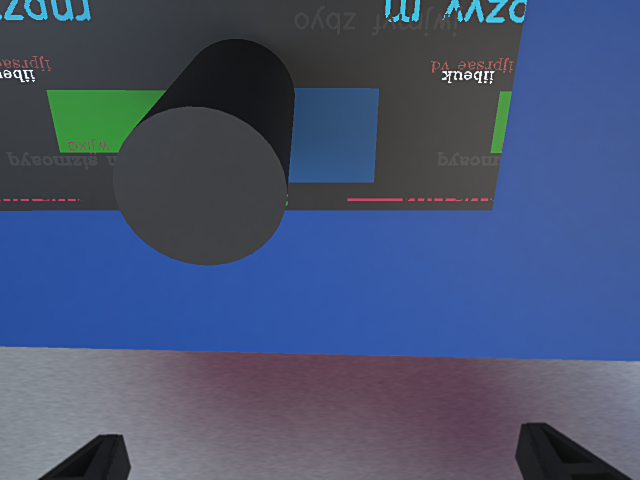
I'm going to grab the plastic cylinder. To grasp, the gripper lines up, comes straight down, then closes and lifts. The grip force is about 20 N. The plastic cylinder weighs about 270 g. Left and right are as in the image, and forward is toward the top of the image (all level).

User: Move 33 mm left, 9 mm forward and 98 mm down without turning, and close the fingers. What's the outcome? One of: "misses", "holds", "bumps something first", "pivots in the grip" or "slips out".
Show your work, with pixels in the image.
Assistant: Open fingertips: [104, 211] and [339, 204]
Their height above the table: 111 mm
Way in: clear.
The fingers overlap it by 8 mm from their tips.
Width at the pads: 55 mm
Once gripped, the pads press on it about 10° from head-on.
Weight: about 270 g
Center of mass: [224, 134], 10 mm horizontally from the middle of where it's gripped
The pads can hold that.
Answer: holds
